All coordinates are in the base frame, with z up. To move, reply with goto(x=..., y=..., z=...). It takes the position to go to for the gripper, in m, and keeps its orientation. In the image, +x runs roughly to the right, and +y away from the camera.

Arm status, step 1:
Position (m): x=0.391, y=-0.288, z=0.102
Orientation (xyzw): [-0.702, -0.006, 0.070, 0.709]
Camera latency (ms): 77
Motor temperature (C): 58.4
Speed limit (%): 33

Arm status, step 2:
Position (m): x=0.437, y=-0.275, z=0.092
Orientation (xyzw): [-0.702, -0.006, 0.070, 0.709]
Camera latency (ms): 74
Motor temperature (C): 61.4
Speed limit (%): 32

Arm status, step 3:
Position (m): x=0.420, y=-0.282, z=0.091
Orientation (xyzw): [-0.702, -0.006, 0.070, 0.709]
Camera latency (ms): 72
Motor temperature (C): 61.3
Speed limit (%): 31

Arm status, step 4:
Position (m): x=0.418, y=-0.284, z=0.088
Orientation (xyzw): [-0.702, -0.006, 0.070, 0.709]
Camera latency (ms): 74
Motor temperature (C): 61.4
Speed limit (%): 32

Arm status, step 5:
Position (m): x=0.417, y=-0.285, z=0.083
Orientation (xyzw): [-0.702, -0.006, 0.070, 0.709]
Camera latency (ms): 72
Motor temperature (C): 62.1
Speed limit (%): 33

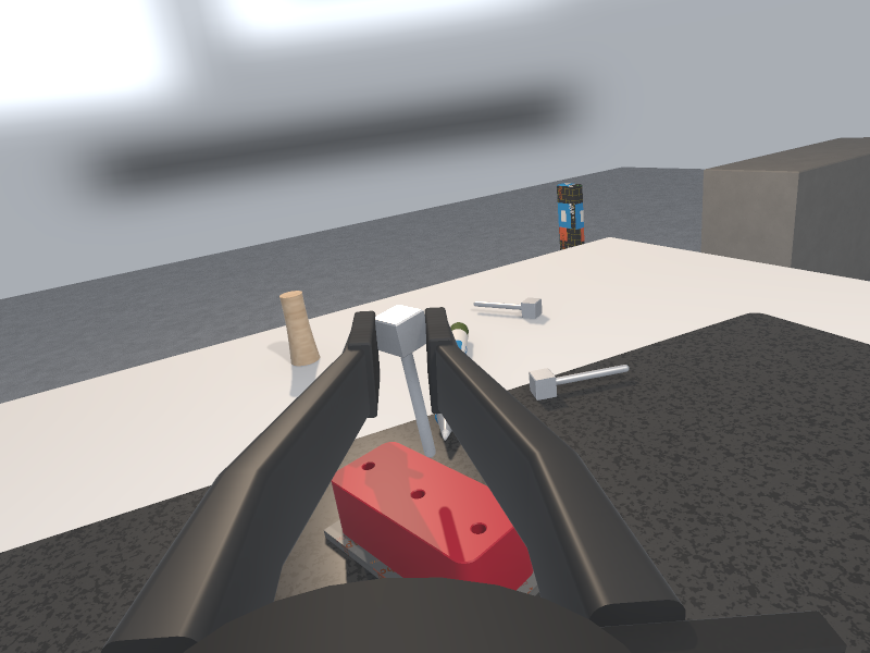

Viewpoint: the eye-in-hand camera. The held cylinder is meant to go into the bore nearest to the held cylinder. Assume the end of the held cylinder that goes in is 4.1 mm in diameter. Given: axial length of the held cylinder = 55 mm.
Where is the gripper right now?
x=0.417, y=-0.285, z=0.083
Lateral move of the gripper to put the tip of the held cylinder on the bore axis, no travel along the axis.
goto(x=0.411, y=-0.290, z=0.083)
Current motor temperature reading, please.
62.1 C
